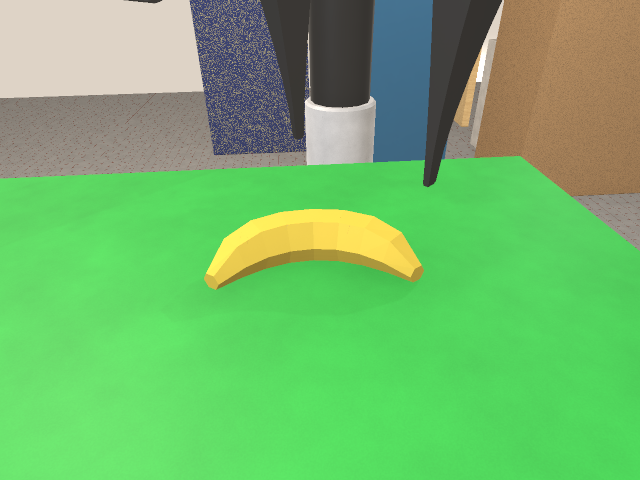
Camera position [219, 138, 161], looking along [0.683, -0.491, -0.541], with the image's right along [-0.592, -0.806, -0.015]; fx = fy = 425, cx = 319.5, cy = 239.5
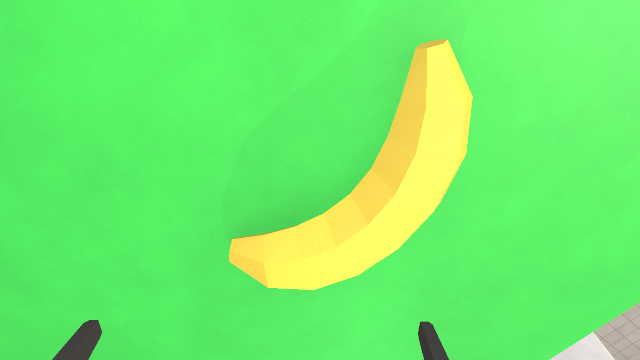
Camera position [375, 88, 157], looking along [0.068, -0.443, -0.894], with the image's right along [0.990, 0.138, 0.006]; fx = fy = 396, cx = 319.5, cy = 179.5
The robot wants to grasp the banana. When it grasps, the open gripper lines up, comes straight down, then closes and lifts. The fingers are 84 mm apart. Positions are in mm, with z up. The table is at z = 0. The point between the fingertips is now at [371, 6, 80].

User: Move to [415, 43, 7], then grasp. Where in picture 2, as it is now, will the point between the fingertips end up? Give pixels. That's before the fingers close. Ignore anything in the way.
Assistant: [402, 124]

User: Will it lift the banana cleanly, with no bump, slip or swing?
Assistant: Yes.

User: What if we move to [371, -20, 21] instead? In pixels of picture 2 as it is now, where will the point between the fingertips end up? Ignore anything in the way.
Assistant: [274, 260]

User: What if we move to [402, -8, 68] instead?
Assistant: [360, 337]
